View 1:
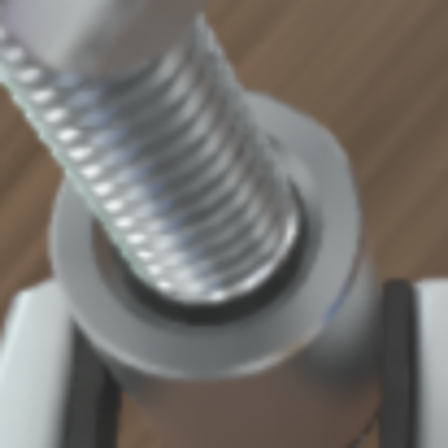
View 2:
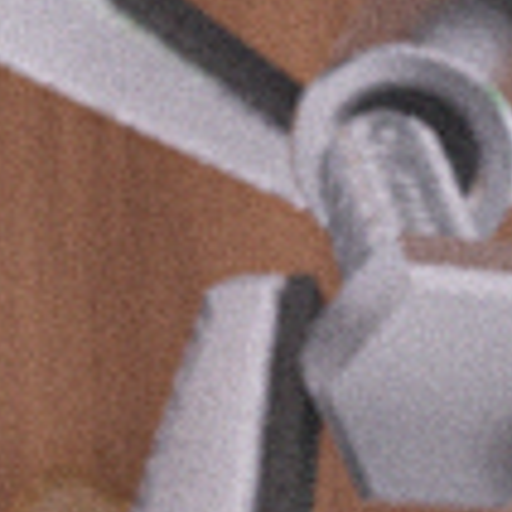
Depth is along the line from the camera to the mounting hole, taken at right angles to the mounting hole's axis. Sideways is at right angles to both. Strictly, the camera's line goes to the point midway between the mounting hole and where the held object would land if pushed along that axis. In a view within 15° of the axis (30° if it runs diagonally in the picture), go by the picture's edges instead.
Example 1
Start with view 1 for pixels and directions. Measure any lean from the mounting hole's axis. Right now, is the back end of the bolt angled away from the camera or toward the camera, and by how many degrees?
Away from the camera, 14 degrees

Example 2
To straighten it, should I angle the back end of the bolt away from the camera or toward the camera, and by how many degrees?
Toward the camera, 14 degrees

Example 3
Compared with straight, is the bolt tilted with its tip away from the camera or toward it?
It's tilted with its tip toward the camera.

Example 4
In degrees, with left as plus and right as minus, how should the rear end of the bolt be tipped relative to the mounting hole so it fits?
-6°

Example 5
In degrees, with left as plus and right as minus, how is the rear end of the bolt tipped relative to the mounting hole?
+6°

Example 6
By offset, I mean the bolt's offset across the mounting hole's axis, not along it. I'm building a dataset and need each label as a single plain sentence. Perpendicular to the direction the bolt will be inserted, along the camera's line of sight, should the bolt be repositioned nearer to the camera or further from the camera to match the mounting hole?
It should be repositioned further from the camera.

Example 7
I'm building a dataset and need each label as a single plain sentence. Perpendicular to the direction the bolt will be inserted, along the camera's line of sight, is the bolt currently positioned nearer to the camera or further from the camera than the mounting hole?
It is positioned nearer to the camera.
